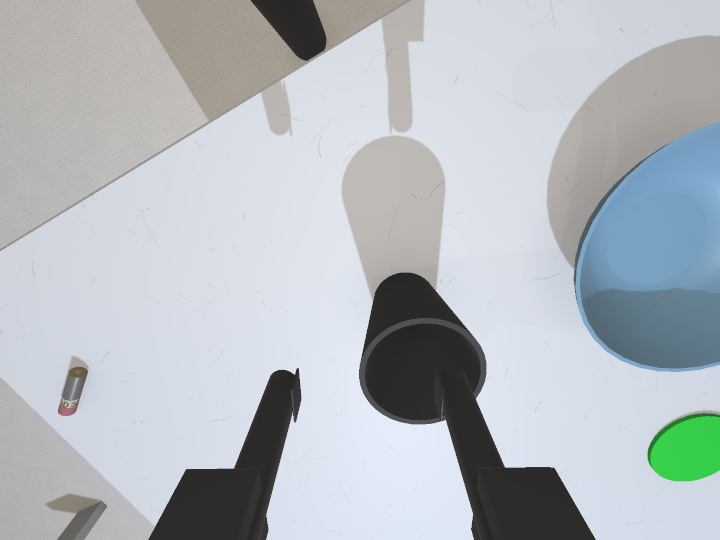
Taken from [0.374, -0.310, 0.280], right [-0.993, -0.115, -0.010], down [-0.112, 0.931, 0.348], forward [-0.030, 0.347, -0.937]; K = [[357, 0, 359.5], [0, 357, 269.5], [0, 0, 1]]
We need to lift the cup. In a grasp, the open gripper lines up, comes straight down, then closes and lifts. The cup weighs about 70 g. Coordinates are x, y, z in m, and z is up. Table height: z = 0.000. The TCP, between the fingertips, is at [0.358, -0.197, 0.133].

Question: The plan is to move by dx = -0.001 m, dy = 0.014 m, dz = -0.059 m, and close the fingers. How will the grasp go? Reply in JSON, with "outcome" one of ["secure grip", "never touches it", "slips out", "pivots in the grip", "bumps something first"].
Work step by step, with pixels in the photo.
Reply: Open fingertips: [315, 344] and [415, 343]
Their height above the table: 0.074 m
Way in: clear.
The fingers overlap it by 0.028 m from their tips.
Width at the pads: 0.008 m
Once gripped, the pads press on it about 10° from head-on.
Weight: about 70 g
Center of mass: [411, 329], 0.034 m horizontally from the middle of where it's gripped
The pads can hold that.
Answer: {"outcome": "secure grip"}

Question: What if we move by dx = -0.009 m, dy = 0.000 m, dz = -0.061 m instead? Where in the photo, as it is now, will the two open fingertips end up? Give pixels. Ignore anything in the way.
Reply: [329, 325] and [431, 324]

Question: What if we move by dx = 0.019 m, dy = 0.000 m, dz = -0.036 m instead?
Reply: [279, 341] and [392, 339]

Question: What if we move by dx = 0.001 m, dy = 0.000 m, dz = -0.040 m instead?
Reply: [308, 340] and [420, 339]

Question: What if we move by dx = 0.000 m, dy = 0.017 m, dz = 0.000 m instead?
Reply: [298, 410] and [428, 409]

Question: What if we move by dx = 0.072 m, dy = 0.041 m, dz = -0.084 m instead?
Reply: [219, 346] and [308, 345]

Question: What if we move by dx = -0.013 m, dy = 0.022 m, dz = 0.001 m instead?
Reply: [323, 423] and [452, 422]

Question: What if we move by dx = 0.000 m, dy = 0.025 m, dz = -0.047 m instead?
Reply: [310, 369] and [413, 368]

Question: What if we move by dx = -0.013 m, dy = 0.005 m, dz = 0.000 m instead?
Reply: [325, 394] and [458, 392]
